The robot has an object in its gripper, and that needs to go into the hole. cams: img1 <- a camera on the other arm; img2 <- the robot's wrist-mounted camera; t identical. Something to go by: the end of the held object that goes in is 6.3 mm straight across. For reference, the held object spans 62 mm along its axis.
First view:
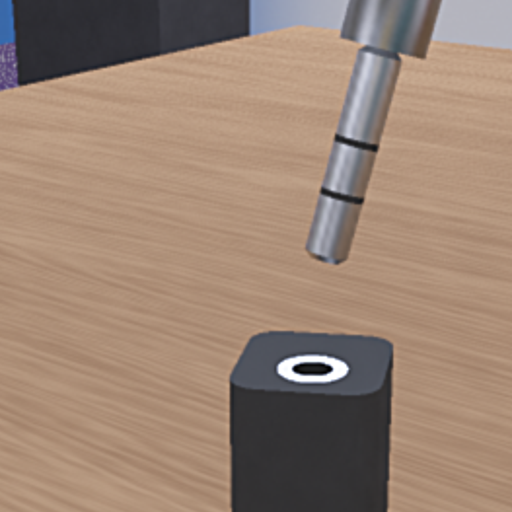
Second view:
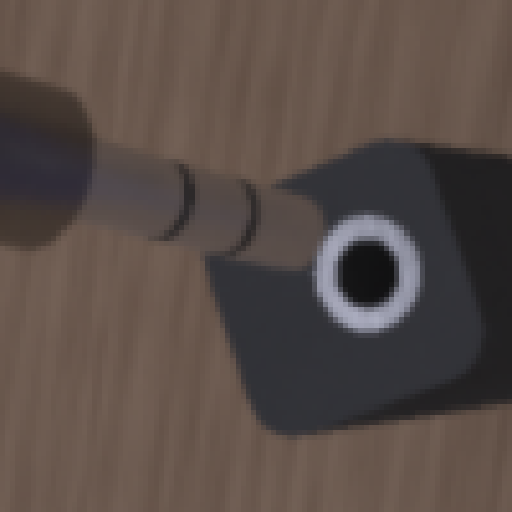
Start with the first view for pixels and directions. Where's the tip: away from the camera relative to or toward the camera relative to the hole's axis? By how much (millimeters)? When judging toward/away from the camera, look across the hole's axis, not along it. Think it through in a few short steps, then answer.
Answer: The first view: tip at [324, 259], hole at [312, 369]
The second view: tip at [302, 235], hole at [367, 273]
Let g be the gap along the axis, d the offset away from the first view's camera, and s the offset to the right in the first view
s ≈ 1.6 mm
In the first view it looks 15.6 mm out along the axis: 0.93 g + 0.37 d = 15.6
In the second view it looks 5.4 mm out along the axis: 0.42 g + 0.8 d + 0.43 s = 5.4
Solving: g = 18.2 mm, d = -3.7 mm
Final answer: 3.7 mm toward
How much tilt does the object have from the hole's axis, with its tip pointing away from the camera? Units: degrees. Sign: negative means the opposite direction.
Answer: -9
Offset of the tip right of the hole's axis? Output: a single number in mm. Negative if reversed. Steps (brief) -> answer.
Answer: Tip at [324, 259], hole at [312, 369]
Gap along the axis ≈ 18.2 mm
Pushed straight in, it lands at [322, 378]
Its miss has a component of 10.6 px right
Scale that way ≈ 6.72 px/mm
Offset = 10.6 / 6.72 = 1.6 mm
Final answer: +1.6
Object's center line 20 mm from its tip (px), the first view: [362, 121]
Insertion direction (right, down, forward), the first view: [0.02, 0.91, 0.42]
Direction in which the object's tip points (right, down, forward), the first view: [-0.24, 0.93, 0.29]
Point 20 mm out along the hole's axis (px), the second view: [266, 273]
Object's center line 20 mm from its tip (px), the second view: [132, 192]
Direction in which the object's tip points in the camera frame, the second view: [0.51, 0.20, 0.84]
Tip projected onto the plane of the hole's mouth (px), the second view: [392, 238]
